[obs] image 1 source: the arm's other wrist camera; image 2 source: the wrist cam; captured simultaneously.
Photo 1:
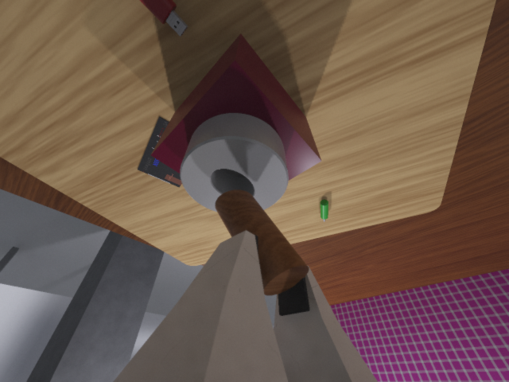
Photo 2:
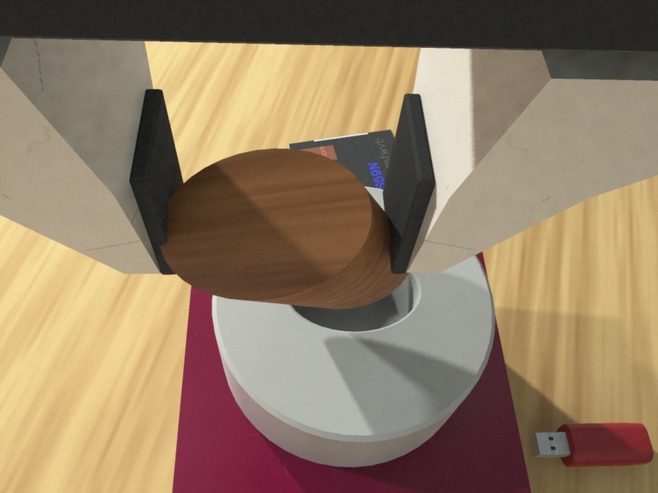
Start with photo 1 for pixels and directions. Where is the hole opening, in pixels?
(233, 185)

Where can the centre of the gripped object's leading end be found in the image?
(236, 204)

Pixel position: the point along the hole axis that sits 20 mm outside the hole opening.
(230, 209)

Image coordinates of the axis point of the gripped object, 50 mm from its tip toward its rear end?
(281, 271)

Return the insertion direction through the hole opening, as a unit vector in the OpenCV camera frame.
[0.00, -0.73, 0.68]

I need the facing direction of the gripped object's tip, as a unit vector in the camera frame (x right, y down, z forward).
[-0.49, -0.61, 0.62]

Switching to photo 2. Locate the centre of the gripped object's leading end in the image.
(342, 261)

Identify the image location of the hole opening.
(353, 288)

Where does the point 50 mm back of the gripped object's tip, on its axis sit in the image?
(272, 229)

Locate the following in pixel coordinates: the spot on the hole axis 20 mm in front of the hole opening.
(361, 247)

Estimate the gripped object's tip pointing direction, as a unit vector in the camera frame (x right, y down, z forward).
[0.24, 0.12, 0.96]

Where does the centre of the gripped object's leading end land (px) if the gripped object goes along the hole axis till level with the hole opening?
(338, 289)

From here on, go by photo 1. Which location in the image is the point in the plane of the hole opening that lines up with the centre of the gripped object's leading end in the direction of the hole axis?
(237, 188)

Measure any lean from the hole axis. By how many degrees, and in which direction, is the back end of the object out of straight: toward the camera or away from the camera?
7°, toward the camera

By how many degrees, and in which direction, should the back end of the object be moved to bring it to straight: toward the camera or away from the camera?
7°, away from the camera

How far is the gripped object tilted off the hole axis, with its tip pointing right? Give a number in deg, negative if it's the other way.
-29

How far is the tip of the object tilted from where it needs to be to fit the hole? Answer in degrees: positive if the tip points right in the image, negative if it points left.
-29°

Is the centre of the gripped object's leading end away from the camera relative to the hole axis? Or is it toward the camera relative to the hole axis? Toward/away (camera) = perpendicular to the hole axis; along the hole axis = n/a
away

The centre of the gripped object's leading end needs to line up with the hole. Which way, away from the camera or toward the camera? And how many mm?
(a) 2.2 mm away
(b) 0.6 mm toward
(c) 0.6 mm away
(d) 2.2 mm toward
d

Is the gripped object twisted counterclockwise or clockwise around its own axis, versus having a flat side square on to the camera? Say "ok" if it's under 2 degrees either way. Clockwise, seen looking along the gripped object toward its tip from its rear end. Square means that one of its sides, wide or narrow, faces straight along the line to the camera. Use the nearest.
counterclockwise

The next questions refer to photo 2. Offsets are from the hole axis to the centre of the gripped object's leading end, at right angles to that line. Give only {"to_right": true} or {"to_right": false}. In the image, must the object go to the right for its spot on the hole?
{"to_right": true}

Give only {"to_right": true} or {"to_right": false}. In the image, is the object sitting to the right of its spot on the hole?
{"to_right": false}
